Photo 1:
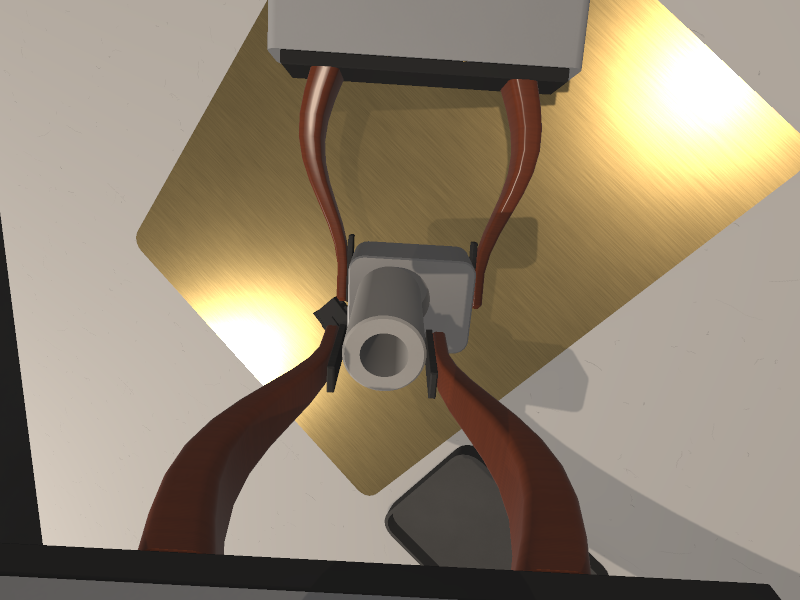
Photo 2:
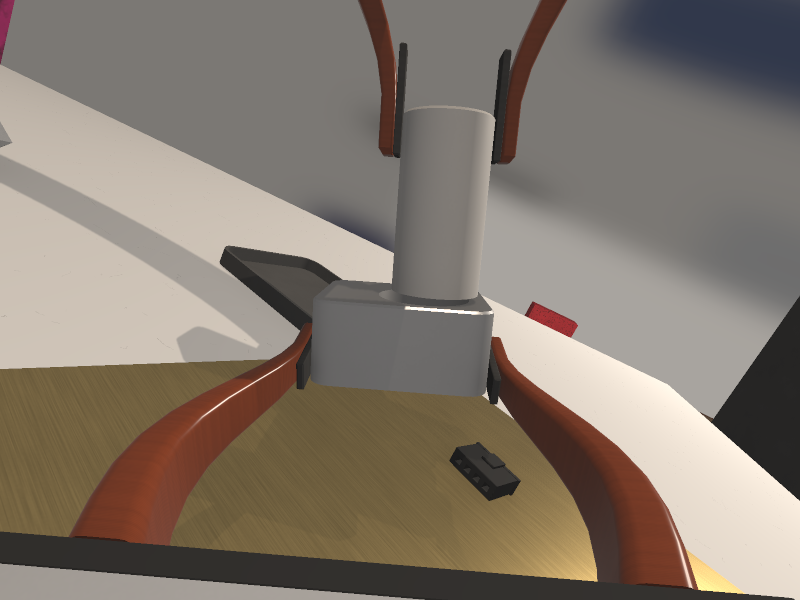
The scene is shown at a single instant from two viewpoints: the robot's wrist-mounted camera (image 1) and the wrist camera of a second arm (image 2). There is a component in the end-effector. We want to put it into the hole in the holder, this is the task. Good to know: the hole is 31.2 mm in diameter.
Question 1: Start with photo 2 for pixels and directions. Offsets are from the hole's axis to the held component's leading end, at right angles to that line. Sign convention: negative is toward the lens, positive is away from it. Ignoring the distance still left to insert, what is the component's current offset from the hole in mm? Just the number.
-2
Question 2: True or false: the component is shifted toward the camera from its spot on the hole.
True
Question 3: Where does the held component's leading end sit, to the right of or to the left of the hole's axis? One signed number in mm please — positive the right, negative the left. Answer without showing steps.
3
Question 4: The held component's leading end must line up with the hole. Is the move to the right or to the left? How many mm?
3 mm left
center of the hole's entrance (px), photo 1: (396, 299)
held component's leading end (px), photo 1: (388, 297)
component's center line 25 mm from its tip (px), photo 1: (387, 318)
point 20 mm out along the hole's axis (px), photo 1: (395, 316)
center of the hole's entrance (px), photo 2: (423, 296)
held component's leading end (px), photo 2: (434, 291)
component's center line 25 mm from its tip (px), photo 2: (440, 217)
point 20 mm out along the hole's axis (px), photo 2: (428, 238)
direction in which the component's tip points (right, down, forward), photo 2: [-0.07, 0.98, 0.18]
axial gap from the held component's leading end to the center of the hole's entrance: 2 mm
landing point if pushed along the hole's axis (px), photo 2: (433, 298)
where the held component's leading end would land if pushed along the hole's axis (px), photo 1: (388, 295)
